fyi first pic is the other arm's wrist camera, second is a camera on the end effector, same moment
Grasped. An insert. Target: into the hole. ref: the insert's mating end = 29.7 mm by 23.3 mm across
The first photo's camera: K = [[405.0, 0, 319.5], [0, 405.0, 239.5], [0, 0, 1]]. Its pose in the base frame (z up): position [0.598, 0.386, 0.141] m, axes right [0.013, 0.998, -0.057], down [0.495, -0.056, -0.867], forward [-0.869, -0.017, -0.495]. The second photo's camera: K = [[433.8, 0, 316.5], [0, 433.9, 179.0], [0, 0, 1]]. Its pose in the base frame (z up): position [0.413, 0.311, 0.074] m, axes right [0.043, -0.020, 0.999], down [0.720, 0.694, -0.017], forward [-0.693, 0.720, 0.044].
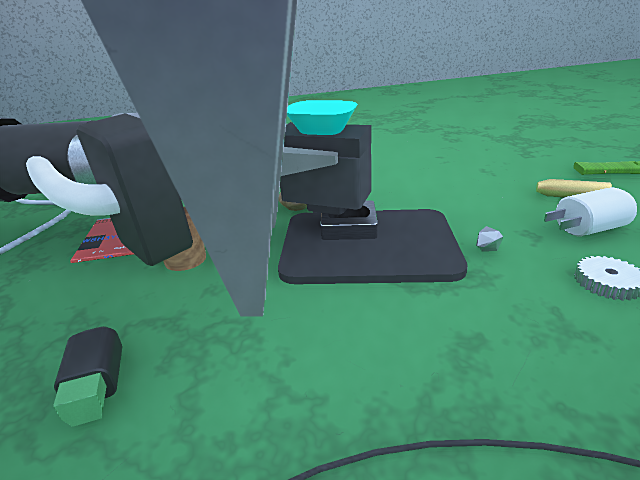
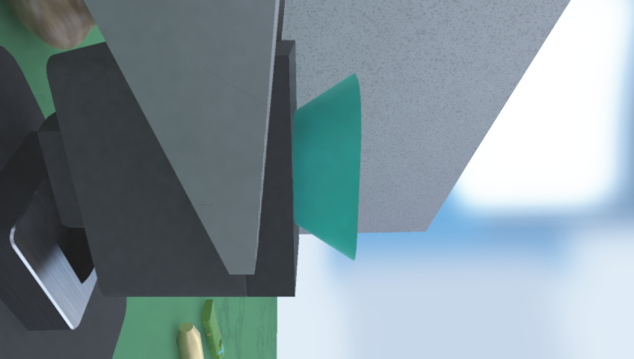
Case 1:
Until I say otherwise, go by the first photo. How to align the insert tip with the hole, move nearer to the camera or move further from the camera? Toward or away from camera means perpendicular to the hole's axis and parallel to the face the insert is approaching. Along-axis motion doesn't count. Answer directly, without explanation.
Nearer
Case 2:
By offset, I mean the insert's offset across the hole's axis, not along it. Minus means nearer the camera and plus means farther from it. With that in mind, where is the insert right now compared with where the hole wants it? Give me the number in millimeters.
+7.5 mm
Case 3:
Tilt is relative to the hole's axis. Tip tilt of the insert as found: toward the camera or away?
As found, the tip is tilted 2.5° away from the camera.
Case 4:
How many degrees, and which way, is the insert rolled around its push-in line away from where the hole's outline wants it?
18.5° clockwise.
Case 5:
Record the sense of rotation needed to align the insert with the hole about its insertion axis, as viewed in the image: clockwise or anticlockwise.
anticlockwise
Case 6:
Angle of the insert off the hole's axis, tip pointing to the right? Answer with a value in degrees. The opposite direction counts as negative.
1.0
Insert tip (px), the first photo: (327, 207)
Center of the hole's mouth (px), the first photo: (348, 212)
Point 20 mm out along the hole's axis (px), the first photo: (348, 185)
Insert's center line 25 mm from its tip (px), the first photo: (325, 175)
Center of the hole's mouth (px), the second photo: (77, 228)
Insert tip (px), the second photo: (68, 167)
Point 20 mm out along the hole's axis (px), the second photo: (155, 227)
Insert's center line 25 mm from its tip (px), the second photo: (168, 167)
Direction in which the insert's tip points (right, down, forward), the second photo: [-1.00, 0.00, 0.00]
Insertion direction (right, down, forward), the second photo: [-1.00, 0.02, -0.04]
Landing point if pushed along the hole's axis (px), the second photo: (66, 167)
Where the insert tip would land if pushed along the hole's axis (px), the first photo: (327, 208)
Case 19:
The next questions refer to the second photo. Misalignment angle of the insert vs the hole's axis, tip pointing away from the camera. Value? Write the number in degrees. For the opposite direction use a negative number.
2.5
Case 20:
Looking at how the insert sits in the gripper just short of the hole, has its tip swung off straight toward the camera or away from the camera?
Its tip has swung 2.5° away from the camera.
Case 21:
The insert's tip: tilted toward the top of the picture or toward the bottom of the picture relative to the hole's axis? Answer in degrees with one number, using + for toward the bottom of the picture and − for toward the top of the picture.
-1.1
